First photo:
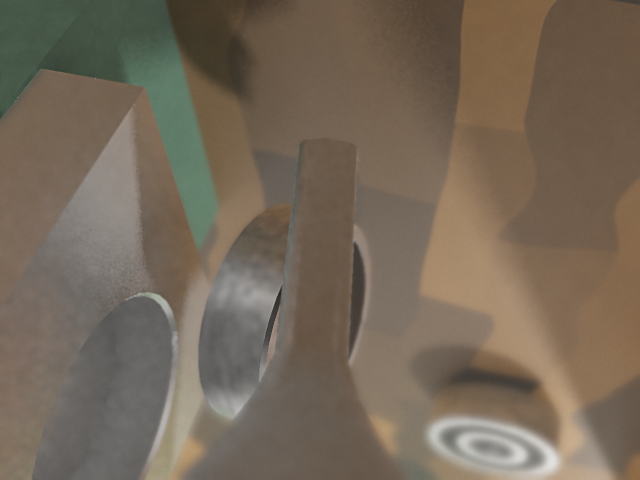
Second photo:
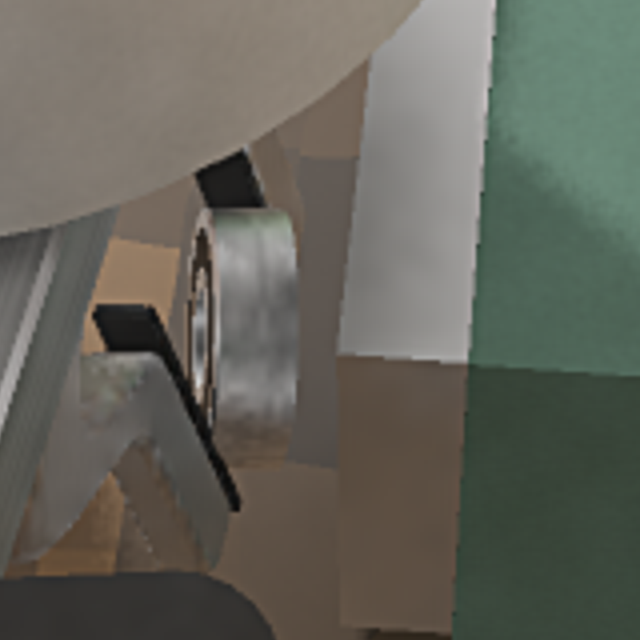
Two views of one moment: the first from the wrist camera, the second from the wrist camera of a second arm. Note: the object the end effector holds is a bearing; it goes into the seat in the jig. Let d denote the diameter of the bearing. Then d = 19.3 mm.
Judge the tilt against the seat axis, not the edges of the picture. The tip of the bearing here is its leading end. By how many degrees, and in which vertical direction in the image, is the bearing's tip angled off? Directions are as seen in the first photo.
4° up
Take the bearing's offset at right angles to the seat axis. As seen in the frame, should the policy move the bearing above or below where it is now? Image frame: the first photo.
Below
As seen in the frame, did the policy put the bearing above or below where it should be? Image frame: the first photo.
Above
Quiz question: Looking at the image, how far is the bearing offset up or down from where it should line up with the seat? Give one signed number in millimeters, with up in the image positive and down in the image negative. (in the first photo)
+11.6 mm
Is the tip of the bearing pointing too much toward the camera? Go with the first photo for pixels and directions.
No
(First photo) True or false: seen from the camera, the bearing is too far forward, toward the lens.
False
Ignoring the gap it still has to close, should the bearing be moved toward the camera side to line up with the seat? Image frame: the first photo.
Yes
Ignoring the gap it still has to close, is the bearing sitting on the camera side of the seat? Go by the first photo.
No
